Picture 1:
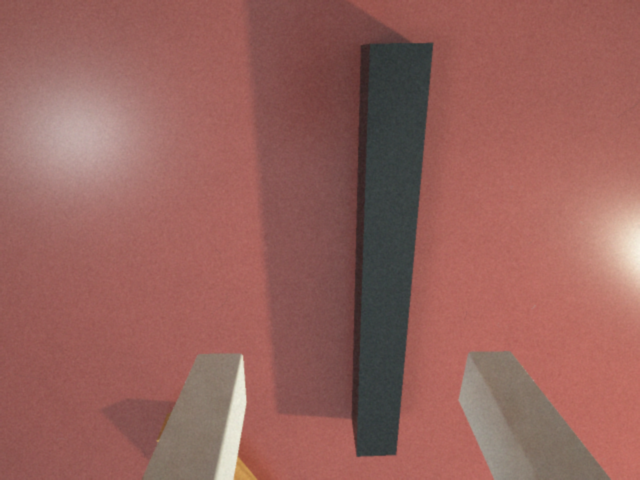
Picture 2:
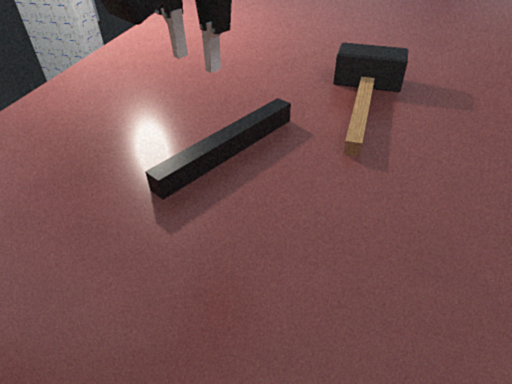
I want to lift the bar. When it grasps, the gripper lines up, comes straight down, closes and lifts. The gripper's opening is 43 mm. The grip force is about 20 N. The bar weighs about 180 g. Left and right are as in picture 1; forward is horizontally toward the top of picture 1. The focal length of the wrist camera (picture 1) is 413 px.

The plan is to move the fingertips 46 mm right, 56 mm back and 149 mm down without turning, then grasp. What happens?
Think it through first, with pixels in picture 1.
Open fingertips: [364, 268] and [437, 267]
Their height above the table: 6 mm
Way in: a finger hits the bar at [369, 299].
Answer: A finger hits the bar on the way in.

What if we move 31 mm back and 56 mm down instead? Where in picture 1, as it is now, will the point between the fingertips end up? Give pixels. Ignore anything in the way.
[334, 332]

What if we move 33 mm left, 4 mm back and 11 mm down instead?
[197, 360]

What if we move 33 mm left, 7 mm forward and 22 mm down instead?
[205, 289]

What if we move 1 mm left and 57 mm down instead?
[333, 251]
